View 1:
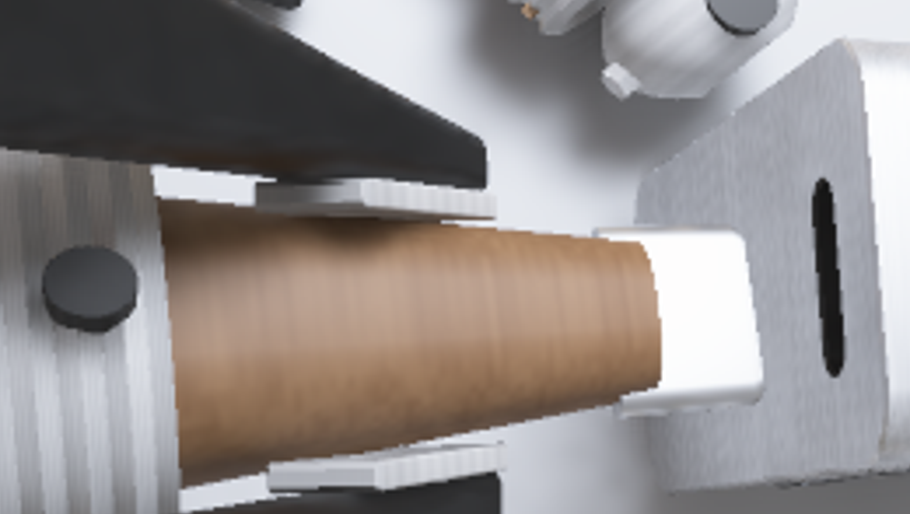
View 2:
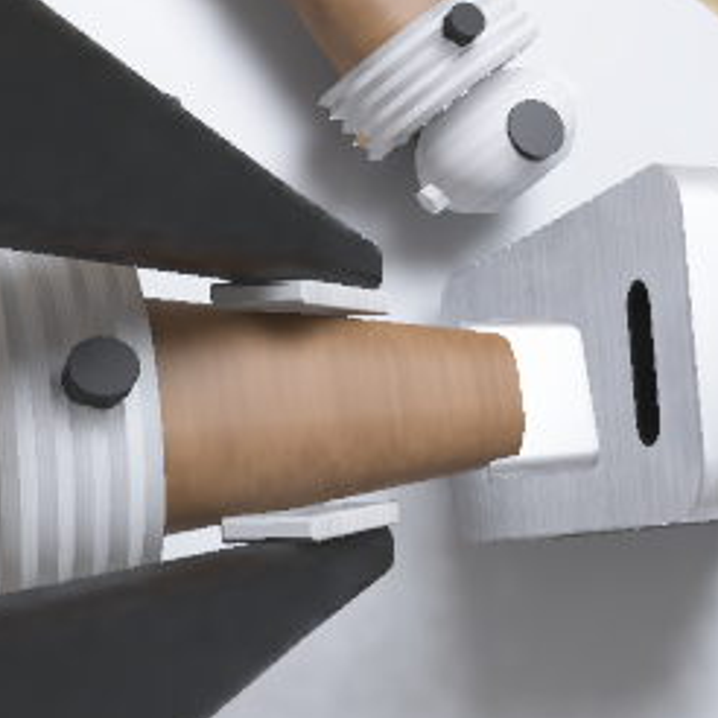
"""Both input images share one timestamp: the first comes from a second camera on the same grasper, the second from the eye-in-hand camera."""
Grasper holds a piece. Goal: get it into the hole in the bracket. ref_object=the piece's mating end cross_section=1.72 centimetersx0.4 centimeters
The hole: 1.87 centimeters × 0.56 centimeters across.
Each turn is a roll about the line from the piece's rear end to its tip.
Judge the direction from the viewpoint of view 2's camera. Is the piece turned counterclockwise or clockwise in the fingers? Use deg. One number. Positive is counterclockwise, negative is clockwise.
14
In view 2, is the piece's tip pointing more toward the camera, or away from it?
Away
